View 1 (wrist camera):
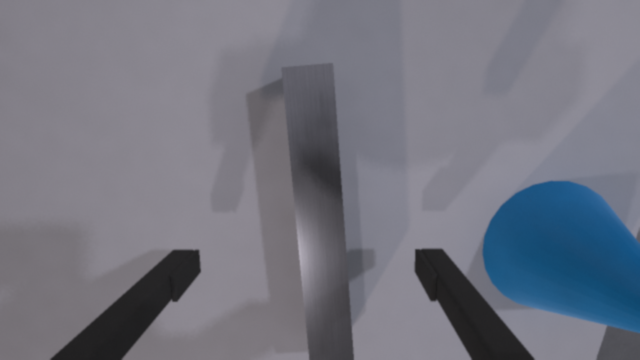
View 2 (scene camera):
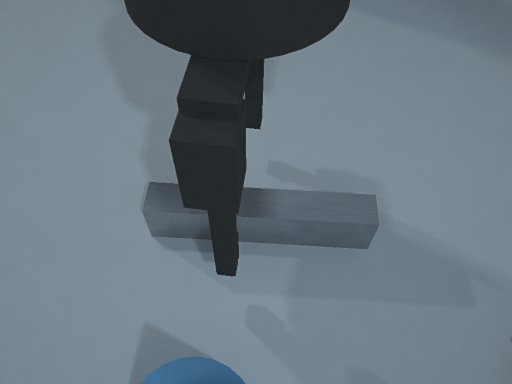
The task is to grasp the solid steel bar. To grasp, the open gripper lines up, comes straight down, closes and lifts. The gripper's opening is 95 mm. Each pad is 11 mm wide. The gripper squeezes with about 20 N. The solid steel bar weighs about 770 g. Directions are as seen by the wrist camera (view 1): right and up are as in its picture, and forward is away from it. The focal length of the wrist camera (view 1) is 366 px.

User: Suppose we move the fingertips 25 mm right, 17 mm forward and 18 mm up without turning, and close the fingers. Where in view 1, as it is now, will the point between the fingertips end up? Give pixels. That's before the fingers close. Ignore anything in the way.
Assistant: [359, 216]

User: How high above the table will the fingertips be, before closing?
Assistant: 19 mm

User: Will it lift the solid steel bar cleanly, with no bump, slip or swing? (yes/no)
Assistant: yes
